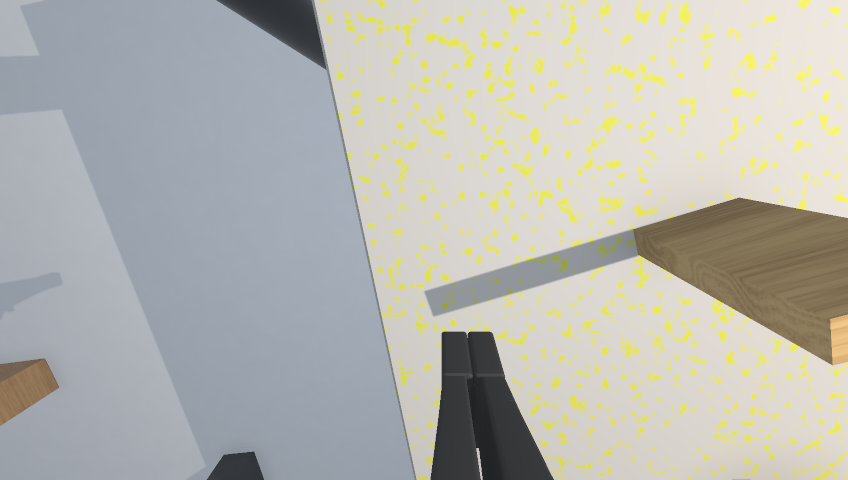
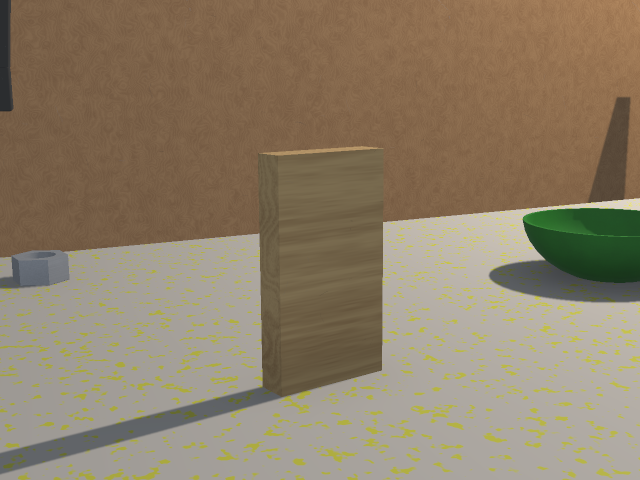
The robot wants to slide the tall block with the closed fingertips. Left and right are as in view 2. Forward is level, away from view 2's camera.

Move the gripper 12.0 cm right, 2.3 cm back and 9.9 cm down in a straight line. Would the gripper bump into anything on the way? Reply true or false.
false
